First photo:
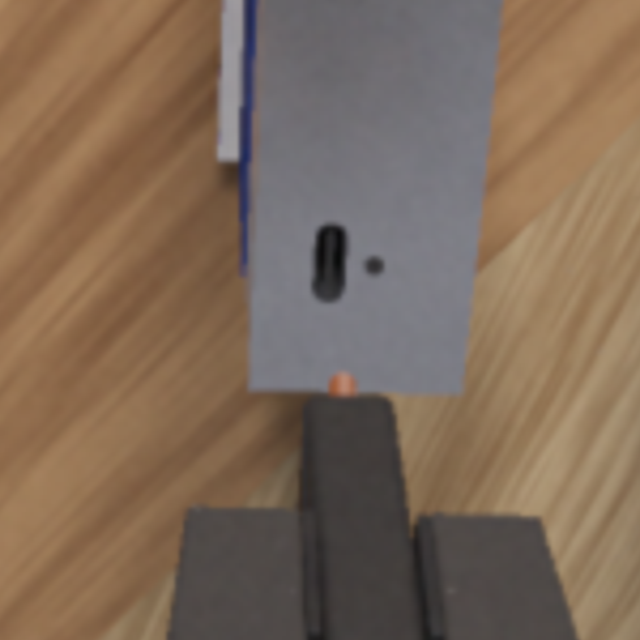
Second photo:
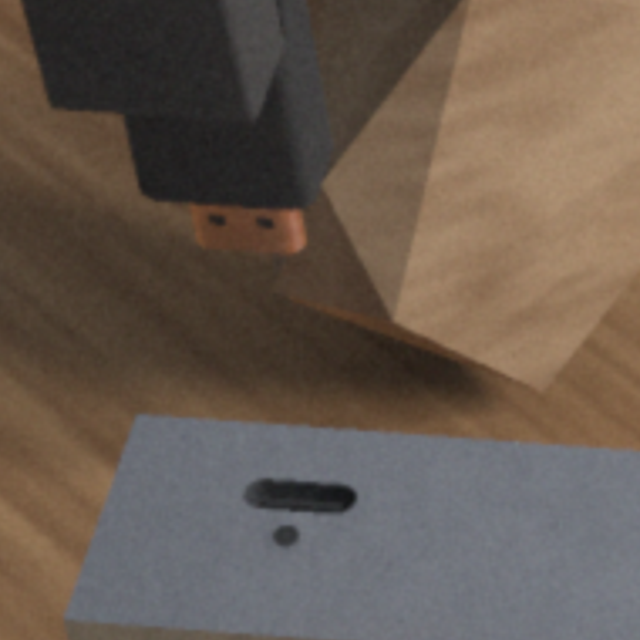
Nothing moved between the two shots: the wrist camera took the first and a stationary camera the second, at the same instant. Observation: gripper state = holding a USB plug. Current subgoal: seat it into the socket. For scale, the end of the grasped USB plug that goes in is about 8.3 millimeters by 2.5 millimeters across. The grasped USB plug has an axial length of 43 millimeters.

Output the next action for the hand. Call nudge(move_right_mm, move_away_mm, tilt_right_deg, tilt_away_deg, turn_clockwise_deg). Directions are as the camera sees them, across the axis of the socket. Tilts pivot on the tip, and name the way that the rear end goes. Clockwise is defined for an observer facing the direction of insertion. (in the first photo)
nudge(0.3, 0.2, 0, 0, 0)
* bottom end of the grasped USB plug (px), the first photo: [340, 411]
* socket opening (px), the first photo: [329, 263]
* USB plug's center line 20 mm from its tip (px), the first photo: [353, 548]
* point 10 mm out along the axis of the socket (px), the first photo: [334, 314]
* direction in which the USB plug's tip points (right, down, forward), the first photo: [0.00, -0.59, 0.81]
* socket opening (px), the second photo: [300, 496]
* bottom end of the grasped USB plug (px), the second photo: [251, 241]
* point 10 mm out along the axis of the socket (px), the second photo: [281, 406]
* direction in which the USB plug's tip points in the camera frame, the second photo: [0.03, 0.69, 0.72]
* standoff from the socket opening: 27 mm
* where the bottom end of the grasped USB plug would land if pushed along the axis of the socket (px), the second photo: [303, 493]
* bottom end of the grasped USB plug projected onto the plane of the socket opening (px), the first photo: [326, 262]
